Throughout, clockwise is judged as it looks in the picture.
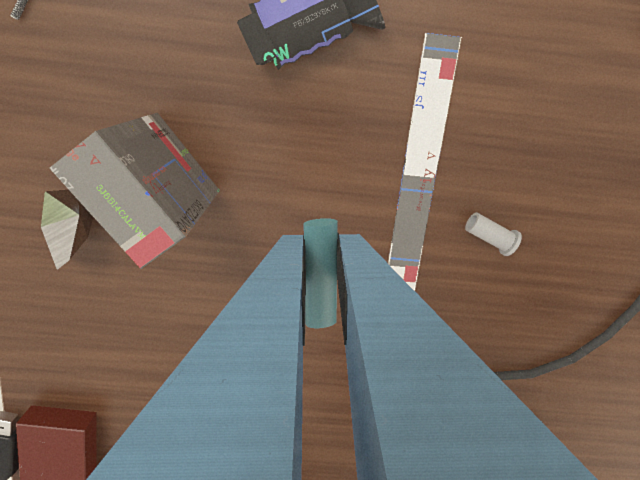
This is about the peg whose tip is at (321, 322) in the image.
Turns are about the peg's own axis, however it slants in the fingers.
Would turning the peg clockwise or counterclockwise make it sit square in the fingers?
Clockwise
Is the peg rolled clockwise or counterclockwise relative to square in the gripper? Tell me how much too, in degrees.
Counterclockwise, 14 deg
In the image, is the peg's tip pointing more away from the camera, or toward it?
Away
